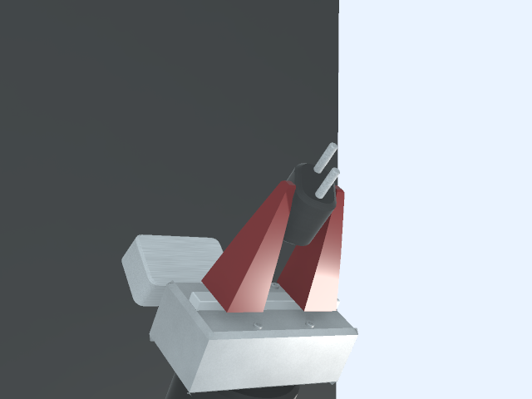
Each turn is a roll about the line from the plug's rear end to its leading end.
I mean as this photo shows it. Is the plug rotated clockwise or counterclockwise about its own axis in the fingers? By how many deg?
Clockwise, 23°
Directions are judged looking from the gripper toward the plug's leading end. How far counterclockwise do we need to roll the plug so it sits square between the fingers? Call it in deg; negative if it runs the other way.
-23
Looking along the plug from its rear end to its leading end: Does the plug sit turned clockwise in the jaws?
No
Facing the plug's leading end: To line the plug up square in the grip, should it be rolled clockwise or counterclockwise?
Counterclockwise
